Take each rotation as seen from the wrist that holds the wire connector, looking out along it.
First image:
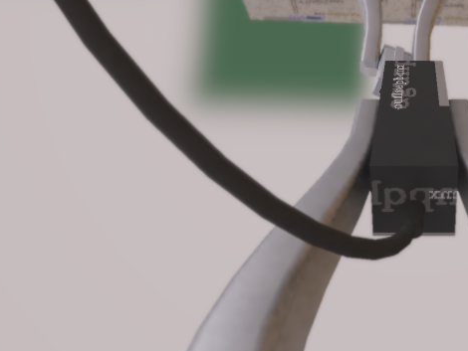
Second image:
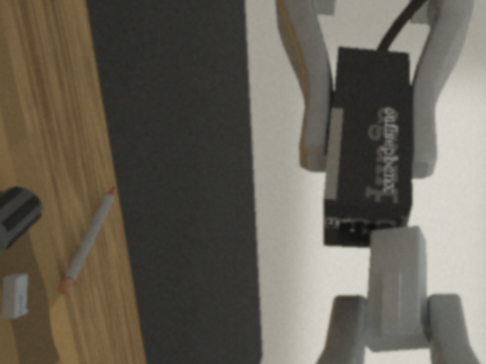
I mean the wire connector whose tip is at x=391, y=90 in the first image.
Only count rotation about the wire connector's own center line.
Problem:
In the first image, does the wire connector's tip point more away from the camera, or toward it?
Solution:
Toward

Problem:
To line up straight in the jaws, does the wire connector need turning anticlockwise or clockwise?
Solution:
Clockwise
